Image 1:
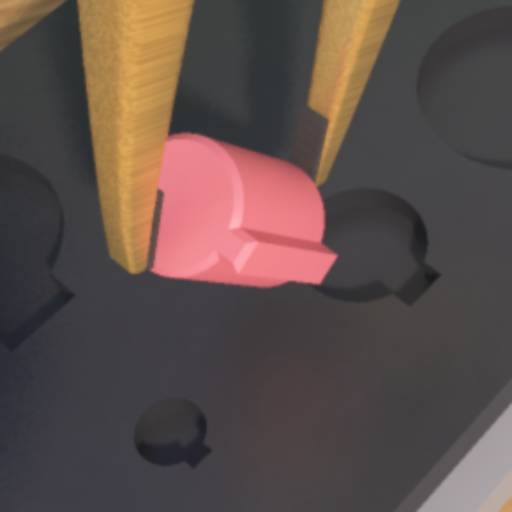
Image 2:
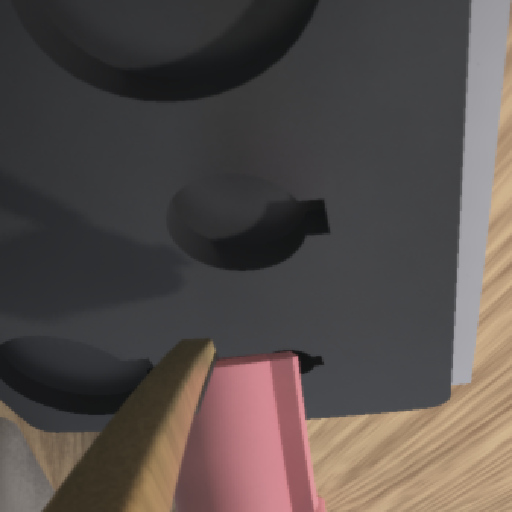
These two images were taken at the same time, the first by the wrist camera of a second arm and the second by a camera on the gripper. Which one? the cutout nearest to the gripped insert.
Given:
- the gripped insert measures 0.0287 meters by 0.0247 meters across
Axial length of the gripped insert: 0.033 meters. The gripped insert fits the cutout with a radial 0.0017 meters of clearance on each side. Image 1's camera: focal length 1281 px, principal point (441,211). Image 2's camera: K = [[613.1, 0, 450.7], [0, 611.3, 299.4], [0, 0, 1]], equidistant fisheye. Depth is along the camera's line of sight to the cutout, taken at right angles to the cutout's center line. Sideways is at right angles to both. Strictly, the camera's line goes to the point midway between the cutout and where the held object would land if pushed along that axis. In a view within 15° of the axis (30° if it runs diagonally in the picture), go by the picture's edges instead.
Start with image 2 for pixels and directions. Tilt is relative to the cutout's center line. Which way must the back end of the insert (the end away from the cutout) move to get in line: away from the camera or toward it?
Toward it
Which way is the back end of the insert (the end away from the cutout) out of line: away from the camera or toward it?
Away from the camera
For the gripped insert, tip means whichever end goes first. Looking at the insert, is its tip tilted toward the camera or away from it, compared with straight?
toward
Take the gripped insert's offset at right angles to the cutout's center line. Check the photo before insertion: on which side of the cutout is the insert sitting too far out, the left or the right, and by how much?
The left, 1 mm
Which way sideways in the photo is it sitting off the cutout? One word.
left
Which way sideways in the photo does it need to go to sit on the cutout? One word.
right
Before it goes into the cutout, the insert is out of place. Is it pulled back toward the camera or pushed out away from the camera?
Pushed out
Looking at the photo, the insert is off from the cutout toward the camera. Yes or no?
No
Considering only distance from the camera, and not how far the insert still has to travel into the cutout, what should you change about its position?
Move it closer to the camera
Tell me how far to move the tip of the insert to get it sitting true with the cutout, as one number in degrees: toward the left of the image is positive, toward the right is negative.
-11°
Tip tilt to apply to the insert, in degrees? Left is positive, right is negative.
-11°
